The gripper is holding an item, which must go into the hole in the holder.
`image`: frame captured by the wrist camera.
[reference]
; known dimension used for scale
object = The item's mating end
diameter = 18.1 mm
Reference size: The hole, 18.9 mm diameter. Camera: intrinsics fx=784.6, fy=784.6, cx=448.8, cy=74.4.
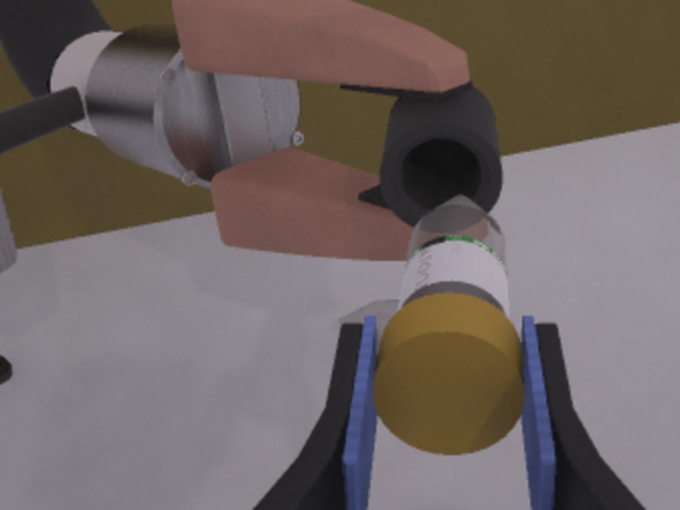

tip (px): x=460, y=205
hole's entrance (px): x=441, y=179
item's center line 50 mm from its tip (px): x=449, y=369
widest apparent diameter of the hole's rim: 82 px
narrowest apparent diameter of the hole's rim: 73 px
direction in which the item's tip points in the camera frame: [0.05, -0.33, 0.94]
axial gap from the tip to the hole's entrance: 16.4 mm
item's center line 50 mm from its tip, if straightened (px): x=465, y=373
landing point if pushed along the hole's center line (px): x=459, y=168
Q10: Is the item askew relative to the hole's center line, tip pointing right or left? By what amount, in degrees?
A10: right, 3°
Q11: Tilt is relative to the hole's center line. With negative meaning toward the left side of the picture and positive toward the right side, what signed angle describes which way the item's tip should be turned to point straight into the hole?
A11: -3°
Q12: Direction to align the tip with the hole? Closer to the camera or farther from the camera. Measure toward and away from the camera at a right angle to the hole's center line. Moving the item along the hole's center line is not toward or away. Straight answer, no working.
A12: farther
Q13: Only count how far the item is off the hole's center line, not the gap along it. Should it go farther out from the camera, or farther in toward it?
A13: Farther out from the camera, 2.7 mm.
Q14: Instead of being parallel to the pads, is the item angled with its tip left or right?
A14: right
